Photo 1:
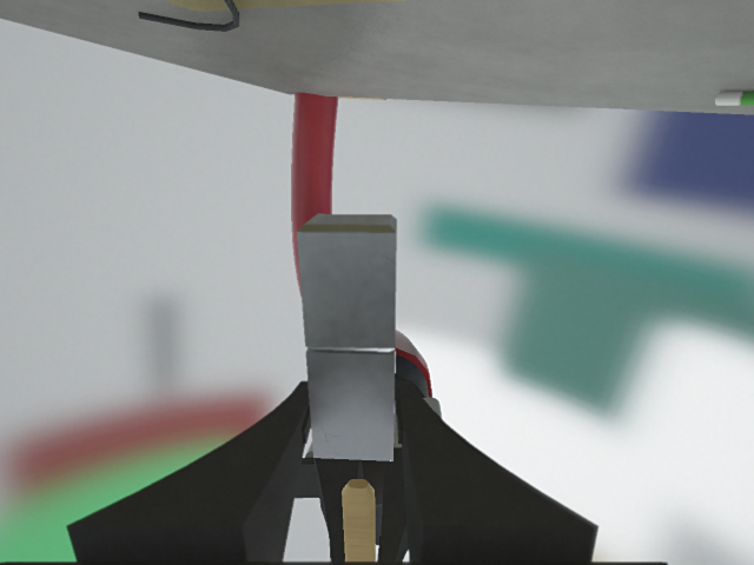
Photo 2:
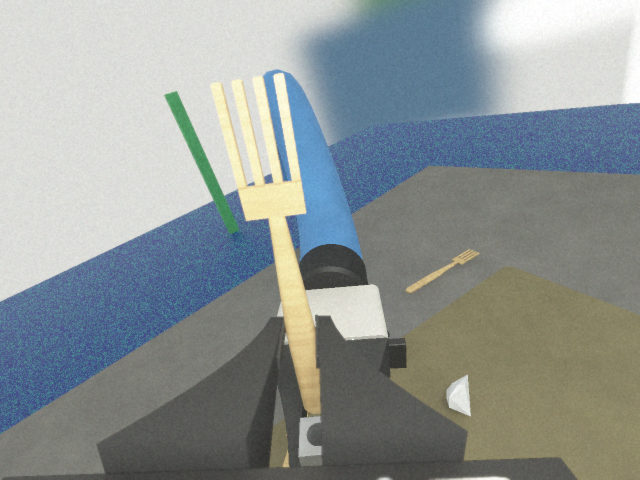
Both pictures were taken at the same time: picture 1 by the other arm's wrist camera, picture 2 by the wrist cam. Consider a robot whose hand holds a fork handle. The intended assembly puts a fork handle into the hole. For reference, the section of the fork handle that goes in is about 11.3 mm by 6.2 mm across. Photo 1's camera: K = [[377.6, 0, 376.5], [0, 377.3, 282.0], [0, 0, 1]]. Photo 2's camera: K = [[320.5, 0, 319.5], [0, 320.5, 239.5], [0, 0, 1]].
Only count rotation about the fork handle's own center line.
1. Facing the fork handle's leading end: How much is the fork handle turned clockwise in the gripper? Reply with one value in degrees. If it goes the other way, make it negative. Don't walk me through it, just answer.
0
